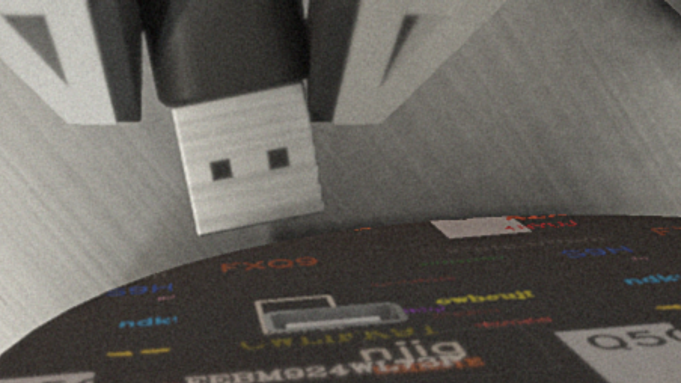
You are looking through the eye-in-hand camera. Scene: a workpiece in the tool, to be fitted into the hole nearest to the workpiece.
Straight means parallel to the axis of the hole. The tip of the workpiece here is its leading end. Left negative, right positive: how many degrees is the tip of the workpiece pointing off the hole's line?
7°
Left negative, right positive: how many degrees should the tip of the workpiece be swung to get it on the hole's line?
-7°
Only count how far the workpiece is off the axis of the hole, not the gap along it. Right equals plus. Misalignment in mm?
-6.8 mm
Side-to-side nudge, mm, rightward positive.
6.8 mm
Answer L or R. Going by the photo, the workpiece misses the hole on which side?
L
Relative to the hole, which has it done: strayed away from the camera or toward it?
toward
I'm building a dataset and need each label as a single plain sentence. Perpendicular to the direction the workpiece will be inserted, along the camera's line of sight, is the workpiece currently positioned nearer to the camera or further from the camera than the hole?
It is positioned nearer to the camera.
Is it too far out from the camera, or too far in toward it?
Too far in toward the camera, 3.6 mm.
